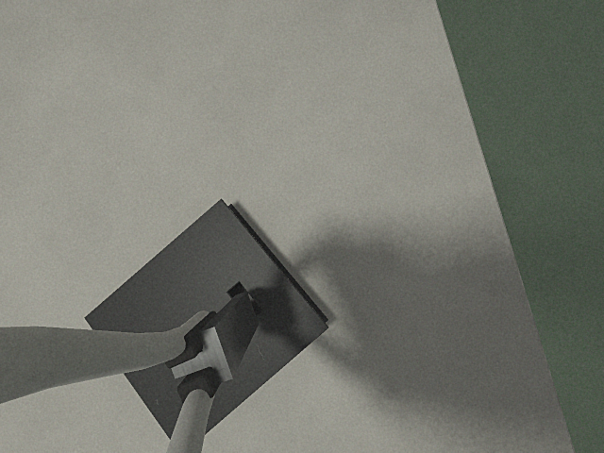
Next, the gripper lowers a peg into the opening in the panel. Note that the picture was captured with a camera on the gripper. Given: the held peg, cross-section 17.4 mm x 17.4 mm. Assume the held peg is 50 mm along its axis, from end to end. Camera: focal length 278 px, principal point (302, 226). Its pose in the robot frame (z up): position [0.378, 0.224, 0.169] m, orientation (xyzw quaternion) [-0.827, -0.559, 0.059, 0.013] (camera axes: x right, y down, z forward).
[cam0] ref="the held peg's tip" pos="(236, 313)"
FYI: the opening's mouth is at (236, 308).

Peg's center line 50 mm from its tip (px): (198, 361)
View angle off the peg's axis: 21 degrees
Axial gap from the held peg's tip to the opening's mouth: 11.2 mm
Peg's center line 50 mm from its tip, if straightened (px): (187, 348)
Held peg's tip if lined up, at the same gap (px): (229, 312)
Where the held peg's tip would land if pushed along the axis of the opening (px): (243, 308)
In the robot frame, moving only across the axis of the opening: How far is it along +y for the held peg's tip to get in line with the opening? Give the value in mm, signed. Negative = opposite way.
-3.2
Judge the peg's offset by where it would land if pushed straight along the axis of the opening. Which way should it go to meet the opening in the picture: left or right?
Left
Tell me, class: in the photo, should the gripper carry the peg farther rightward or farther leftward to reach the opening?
It should carry it farther leftward.
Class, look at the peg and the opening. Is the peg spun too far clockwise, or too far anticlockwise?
clockwise
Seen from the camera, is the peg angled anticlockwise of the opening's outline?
No
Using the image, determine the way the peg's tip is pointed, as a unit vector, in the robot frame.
[-0.10, -0.04, -0.99]
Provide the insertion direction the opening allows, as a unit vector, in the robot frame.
[0.00, 0.00, -1.00]
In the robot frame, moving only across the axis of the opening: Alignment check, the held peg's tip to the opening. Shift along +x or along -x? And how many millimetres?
-x, 1.6 mm
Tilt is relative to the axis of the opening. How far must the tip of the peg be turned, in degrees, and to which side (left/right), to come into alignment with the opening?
4 degrees, right
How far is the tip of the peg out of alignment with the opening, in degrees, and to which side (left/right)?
4 degrees, left
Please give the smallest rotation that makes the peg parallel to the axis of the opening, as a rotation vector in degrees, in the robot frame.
[2, -6, 0]
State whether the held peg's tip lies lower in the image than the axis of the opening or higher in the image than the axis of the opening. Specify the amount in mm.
Lower, 0.3 mm
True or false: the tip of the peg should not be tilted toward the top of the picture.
True
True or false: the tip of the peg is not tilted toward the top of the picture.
False
